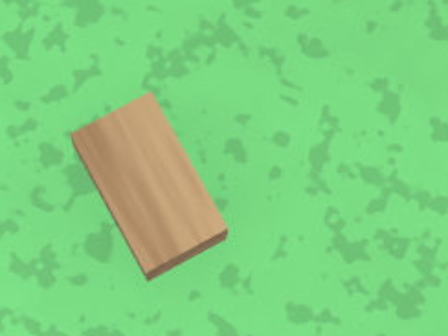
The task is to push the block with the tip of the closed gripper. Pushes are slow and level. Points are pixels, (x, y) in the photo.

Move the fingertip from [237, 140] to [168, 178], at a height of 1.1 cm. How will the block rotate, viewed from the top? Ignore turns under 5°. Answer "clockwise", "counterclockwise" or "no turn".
no turn
